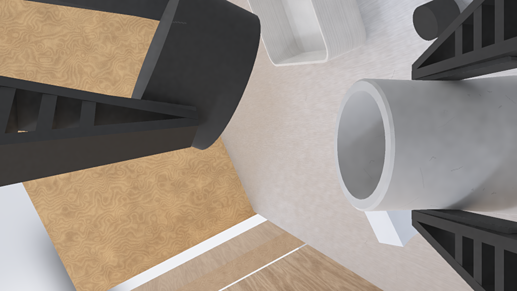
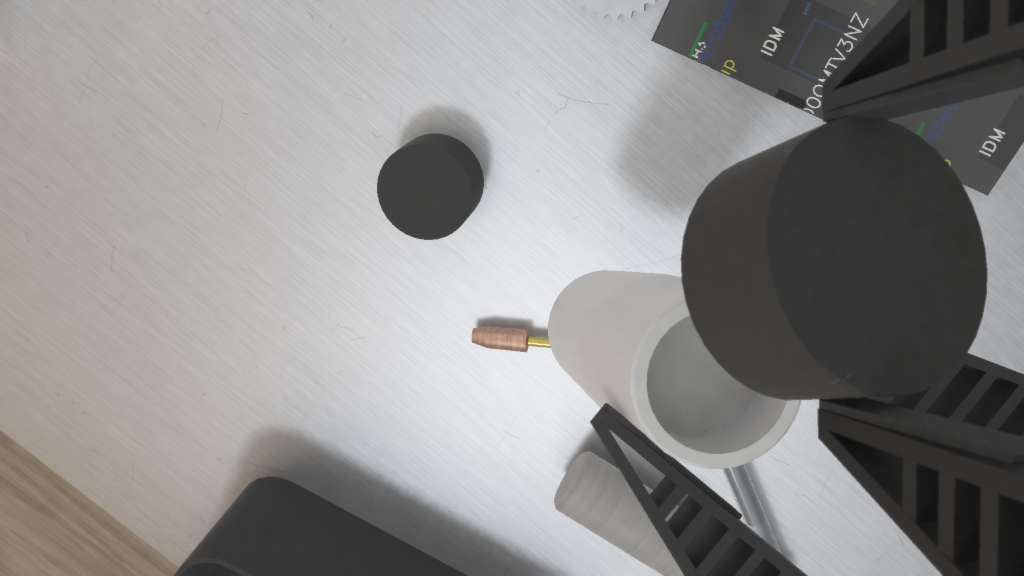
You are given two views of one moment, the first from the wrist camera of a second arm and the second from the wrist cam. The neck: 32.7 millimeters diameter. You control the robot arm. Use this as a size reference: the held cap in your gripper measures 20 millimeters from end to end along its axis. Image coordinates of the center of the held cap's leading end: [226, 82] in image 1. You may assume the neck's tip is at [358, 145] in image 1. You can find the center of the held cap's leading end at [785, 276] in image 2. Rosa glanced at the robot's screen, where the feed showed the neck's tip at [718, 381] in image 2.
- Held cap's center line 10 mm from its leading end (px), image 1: [190, 67]
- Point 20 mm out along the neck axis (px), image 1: [280, 144]
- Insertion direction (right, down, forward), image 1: [0.97, 0.00, 0.24]
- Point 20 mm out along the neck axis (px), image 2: [753, 397]
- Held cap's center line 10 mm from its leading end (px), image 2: [831, 265]
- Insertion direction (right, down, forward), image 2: [-0.07, -0.03, 1.00]
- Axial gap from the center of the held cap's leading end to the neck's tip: 31.0 mm
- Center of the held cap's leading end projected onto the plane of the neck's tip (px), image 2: [724, 273]
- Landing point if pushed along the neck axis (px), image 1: [339, 86]
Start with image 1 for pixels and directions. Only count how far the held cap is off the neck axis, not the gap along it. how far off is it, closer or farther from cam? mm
farther, 13.0 mm
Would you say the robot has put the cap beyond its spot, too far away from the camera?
Yes
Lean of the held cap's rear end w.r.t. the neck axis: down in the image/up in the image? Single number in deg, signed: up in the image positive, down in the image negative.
20.1
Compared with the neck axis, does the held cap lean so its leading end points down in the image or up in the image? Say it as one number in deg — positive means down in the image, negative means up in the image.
20.1
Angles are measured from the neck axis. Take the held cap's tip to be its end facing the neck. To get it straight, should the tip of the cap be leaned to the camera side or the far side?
Lean it 6.9° to the camera side.
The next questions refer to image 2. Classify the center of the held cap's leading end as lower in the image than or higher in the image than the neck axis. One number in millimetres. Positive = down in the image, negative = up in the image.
-19.5
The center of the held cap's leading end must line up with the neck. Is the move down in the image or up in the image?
Down
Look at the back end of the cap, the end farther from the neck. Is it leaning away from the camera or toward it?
Away
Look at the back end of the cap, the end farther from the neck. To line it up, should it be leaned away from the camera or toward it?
Toward it
